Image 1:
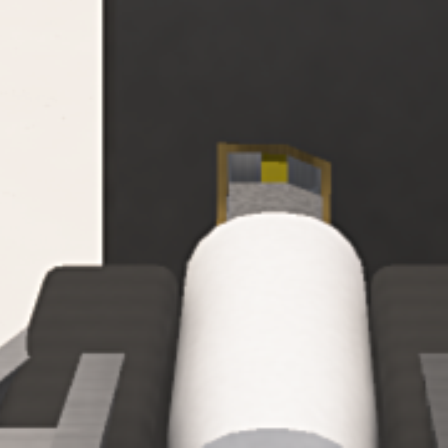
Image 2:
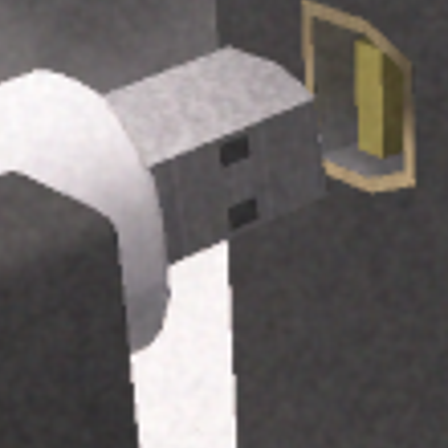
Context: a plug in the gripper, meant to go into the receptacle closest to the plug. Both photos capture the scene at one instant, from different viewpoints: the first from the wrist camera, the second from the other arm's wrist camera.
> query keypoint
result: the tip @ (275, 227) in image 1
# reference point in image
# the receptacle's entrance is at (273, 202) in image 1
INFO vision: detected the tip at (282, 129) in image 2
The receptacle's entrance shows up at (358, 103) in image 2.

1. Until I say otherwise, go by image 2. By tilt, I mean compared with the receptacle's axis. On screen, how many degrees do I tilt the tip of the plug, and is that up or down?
5°, down
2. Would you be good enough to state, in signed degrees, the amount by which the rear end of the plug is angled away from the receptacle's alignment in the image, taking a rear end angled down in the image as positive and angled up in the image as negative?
+5°
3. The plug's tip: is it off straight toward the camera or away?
Toward, by 2°.
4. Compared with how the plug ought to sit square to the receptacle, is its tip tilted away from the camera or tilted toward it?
Toward it
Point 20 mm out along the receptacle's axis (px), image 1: (272, 303)
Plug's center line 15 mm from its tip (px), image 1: (274, 323)
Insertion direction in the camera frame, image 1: [-0.01, -0.15, 0.99]
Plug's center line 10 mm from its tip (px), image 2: (128, 193)
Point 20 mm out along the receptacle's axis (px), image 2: (48, 199)
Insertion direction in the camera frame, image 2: [0.75, -0.19, 0.64]
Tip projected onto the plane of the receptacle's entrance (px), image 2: (360, 104)
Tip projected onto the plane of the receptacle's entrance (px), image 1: (275, 203)
